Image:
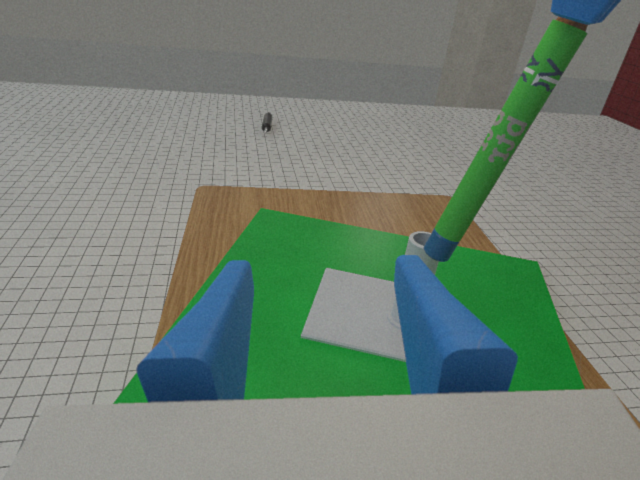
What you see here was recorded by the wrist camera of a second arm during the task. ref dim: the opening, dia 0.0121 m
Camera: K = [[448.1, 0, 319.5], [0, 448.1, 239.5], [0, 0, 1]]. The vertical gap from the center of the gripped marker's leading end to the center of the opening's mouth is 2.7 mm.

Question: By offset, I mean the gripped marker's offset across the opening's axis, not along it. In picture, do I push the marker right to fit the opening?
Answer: No

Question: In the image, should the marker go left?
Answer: Yes

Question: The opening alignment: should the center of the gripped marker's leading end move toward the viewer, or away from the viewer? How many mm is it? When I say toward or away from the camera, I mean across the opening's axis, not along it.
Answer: 15.6 mm away

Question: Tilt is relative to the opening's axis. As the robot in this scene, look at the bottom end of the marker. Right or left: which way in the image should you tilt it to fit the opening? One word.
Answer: right

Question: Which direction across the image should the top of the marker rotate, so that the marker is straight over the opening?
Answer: Left

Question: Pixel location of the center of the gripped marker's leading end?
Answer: (435, 254)

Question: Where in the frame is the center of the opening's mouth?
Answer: (426, 239)

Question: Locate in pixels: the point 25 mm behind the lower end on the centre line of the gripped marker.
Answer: (465, 204)

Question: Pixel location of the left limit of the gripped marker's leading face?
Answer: (424, 249)

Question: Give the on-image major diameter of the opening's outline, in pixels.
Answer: 28

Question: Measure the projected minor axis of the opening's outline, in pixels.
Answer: 13

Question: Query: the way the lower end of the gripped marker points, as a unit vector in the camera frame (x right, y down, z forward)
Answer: [-0.33, 0.80, 0.50]

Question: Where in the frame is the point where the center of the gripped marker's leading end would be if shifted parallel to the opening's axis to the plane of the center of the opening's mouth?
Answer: (433, 260)
